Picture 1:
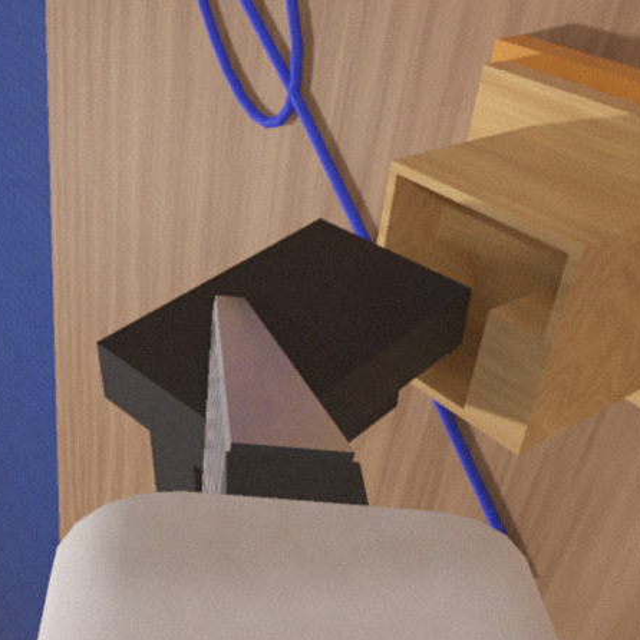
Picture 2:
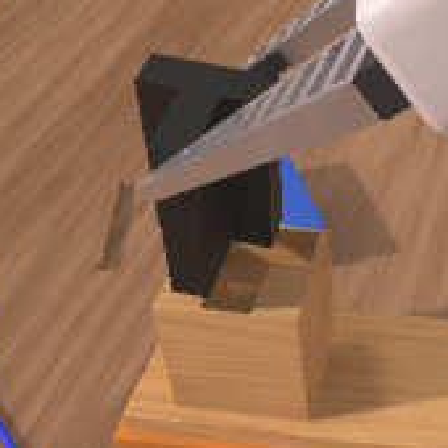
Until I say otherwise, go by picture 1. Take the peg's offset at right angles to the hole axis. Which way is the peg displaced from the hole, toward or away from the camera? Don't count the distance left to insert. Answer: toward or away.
away
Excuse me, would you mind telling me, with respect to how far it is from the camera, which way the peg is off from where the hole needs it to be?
Too far from the camera
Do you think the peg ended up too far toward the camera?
No
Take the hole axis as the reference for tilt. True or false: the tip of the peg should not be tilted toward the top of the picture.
True
